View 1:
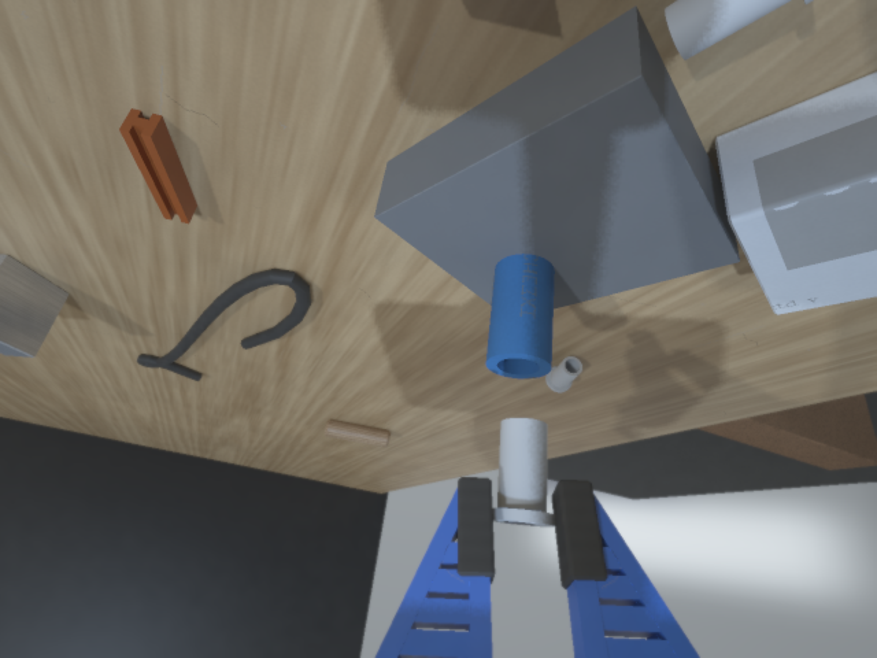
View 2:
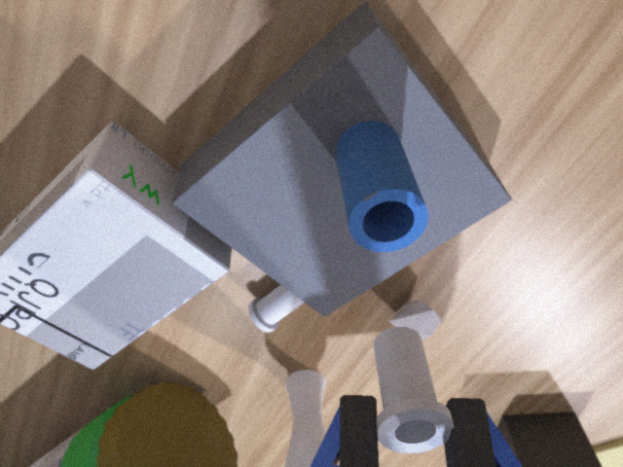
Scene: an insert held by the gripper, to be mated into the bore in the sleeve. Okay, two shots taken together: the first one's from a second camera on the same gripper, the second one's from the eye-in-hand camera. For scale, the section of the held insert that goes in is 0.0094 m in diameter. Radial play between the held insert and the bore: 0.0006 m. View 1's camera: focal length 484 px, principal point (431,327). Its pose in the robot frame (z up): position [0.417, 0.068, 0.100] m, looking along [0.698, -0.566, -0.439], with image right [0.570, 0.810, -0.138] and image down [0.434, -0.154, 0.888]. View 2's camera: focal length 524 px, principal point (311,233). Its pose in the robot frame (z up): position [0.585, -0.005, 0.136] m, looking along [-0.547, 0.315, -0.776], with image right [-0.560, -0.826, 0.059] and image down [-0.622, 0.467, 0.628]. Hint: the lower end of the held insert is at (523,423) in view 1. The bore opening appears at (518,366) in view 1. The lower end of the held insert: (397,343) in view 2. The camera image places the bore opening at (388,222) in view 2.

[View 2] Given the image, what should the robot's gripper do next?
Swing the insert's rear end 3° away from the camera, pivoting on its tip. Shift the insert 4 mm right and 15 mm towards the camera. Then guide it straight in.
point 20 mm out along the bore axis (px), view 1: (513,446)
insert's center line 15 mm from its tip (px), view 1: (522,500)
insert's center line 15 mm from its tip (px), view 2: (411,410)
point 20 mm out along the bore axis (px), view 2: (408,292)
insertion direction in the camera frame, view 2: [-0.06, -0.63, 0.78]
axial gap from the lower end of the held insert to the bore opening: 19 mm
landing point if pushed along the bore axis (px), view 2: (381,276)
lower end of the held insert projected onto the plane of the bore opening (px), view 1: (528,341)
